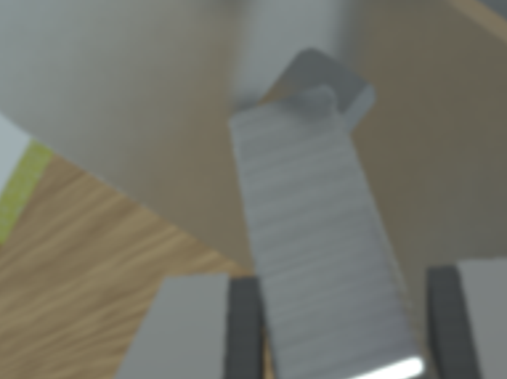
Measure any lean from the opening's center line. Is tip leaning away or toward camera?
away
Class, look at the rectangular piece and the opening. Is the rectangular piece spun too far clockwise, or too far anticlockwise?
clockwise
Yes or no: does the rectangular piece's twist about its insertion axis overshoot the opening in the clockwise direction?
Yes
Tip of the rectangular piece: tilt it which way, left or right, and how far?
6° to the right
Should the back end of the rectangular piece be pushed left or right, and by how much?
Left, 6°
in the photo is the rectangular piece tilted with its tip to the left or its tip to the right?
left
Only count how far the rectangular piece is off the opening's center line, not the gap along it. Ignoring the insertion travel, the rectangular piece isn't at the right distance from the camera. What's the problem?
It's too far from the camera.
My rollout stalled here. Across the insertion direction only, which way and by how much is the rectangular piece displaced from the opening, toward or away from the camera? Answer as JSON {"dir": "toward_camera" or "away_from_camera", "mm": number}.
{"dir": "away_from_camera", "mm": 1.5}
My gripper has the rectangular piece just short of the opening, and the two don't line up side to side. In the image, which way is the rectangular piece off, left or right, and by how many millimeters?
Left, 1.6 mm
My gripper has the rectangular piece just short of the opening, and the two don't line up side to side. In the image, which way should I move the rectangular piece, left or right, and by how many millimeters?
Right, 1.6 mm
